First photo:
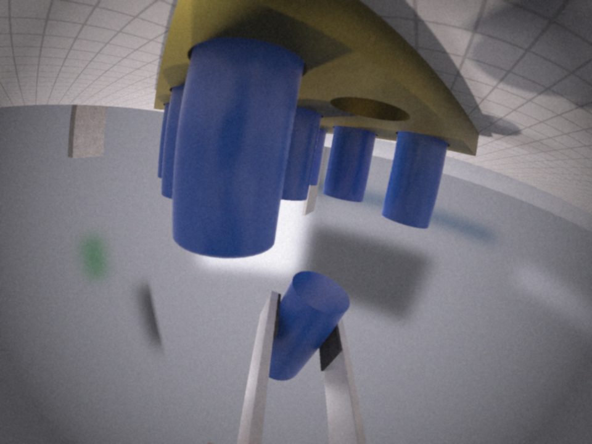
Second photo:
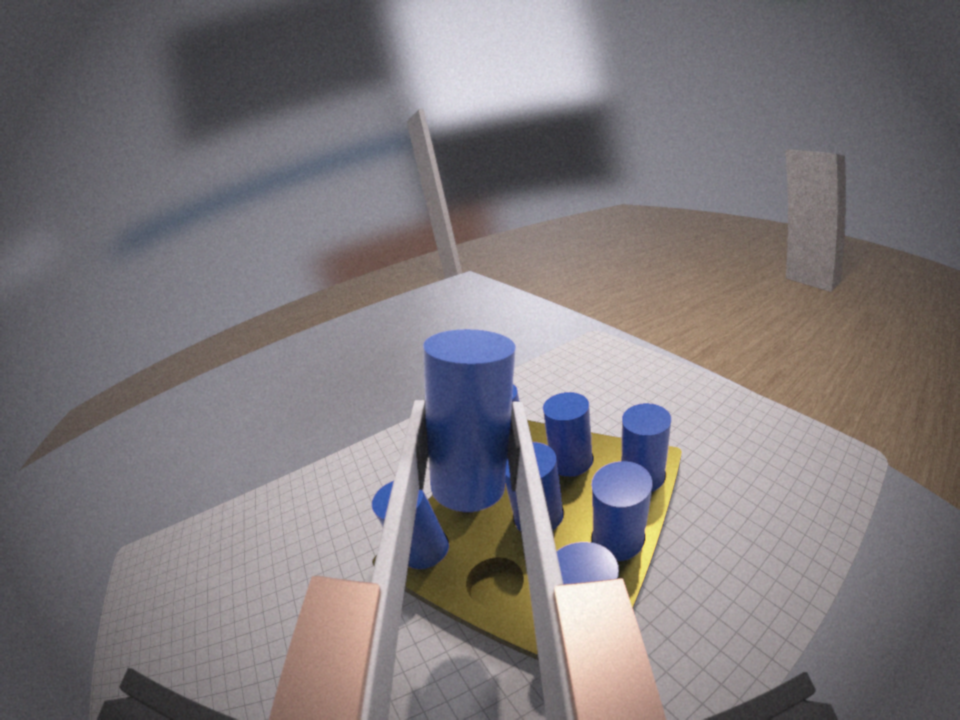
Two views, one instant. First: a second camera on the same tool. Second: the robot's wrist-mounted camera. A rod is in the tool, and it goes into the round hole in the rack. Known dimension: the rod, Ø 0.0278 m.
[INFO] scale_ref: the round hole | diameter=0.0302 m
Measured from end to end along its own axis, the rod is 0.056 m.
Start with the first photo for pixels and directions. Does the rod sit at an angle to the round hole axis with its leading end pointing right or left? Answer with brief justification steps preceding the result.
Leading end at (321, 290)
50 mm back along its center line: (281, 354)
If it were straight, that would be at (302, 362)
The difference has a component of 22.3 px left
At about 1.82 px/mm, that's 22.3 / 1.82 = 12.3 mm
Its tail end leans asin(12.3 / 50) = 14° that way, so its leading end points right
Answer: right

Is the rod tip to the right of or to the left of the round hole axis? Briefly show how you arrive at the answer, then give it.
Leading end at (321, 290), round hole at (370, 110)
Gap along the axis ≈ 75.7 mm
Pushed straight in, it lands at (360, 107)
Its miss has a component of 10.2 px left
Scale that way ≈ 2.72 px/mm
Offset = 10.2 / 2.72 = 3.7 mm
Answer: left
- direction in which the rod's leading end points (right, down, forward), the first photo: [0.39, -0.86, -0.32]
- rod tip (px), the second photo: (467, 484)
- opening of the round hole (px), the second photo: (494, 580)
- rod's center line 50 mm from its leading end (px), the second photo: (469, 363)
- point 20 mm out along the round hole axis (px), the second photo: (486, 561)
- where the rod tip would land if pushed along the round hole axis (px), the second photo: (502, 580)
